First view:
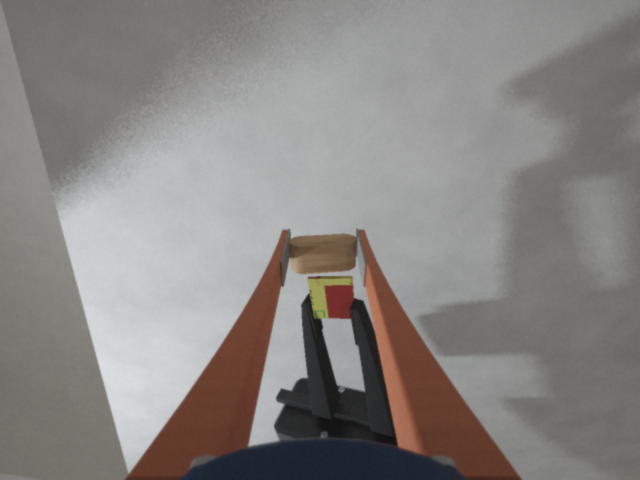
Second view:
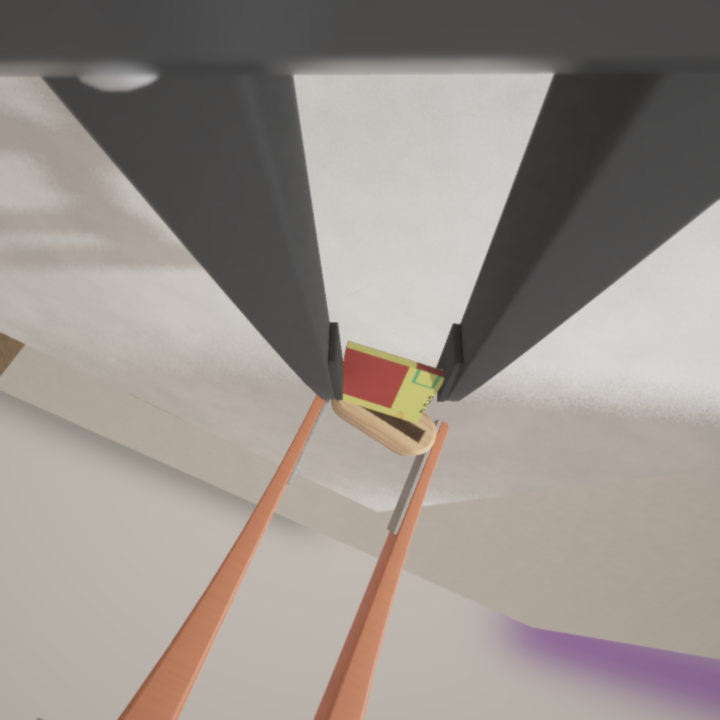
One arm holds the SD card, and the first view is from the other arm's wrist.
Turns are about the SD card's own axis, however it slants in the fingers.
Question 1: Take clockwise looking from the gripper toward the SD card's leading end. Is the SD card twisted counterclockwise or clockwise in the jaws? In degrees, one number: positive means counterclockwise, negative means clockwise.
-15

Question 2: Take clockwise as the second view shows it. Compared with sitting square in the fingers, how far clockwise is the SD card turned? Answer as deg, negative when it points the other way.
15
